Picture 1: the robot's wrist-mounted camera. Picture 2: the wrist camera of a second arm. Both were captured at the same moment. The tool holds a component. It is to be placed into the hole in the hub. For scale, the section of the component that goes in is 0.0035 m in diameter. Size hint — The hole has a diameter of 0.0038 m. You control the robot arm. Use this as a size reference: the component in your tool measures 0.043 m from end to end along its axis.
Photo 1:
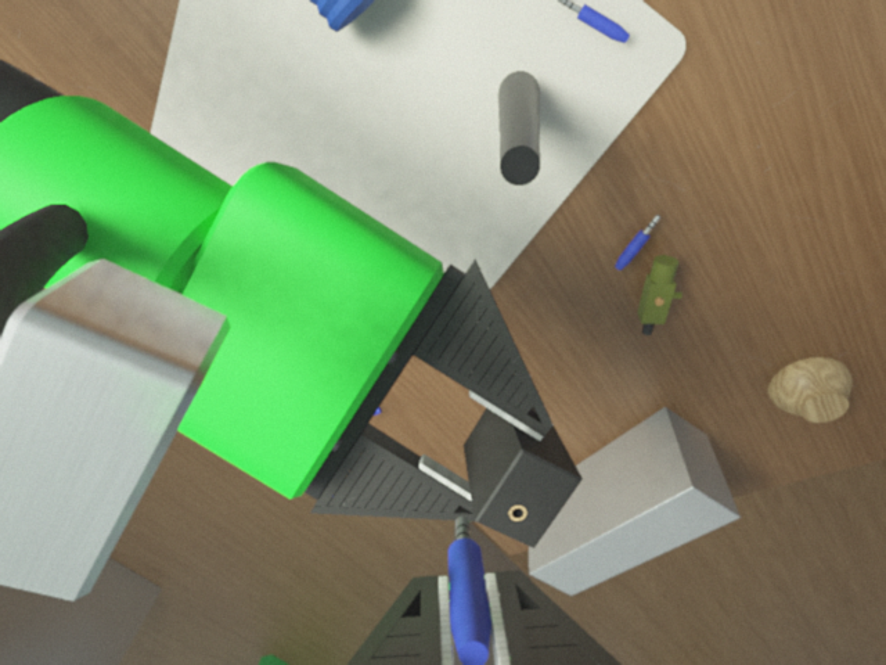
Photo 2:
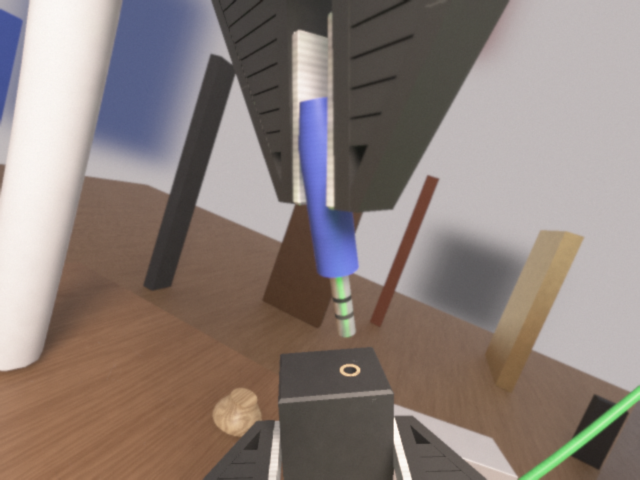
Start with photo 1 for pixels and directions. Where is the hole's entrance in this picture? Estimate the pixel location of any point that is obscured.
[517, 513]
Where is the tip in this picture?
[462, 521]
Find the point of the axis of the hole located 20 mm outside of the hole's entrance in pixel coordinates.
[531, 559]
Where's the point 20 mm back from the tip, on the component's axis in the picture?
[466, 570]
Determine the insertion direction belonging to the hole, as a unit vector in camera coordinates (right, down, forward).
[-0.02, -0.26, 0.96]
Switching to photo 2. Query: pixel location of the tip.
[346, 333]
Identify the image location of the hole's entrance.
[350, 370]
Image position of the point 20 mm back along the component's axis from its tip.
[333, 237]
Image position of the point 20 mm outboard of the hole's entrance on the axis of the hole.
[348, 302]
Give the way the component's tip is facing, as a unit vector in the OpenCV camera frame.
[0.15, 0.94, 0.30]
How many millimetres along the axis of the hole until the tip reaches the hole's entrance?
24.0 mm
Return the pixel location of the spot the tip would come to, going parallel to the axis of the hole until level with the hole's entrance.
[349, 440]
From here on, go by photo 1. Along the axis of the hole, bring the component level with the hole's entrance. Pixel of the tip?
[456, 470]
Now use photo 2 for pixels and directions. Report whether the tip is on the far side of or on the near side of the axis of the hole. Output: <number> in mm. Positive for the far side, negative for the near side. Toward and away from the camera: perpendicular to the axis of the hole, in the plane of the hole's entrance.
-25.0
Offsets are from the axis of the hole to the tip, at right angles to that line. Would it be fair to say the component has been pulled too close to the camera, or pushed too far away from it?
pulled
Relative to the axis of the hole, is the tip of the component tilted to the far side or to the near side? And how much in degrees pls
6.4 degrees to the far side
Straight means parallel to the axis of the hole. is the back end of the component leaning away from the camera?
no
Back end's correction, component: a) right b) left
a
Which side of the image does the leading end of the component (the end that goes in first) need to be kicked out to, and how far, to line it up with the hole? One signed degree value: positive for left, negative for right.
5.4°
